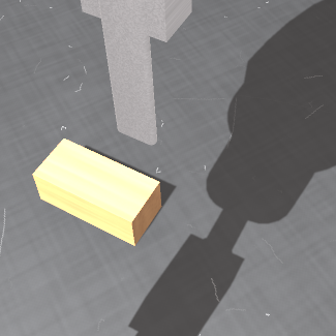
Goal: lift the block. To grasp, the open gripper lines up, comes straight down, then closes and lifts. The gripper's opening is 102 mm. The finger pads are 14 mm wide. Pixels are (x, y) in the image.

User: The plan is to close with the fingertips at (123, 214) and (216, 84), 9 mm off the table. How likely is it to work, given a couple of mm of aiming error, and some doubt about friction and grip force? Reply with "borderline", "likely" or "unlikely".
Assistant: unlikely
